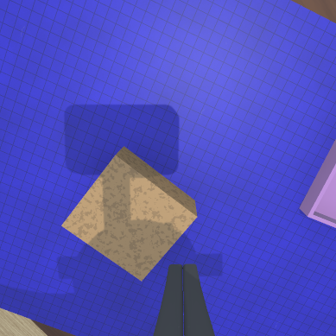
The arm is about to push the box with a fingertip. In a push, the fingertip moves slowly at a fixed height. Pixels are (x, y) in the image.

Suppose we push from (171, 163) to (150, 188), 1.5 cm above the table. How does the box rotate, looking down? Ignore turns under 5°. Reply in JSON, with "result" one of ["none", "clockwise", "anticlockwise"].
{"result": "none"}
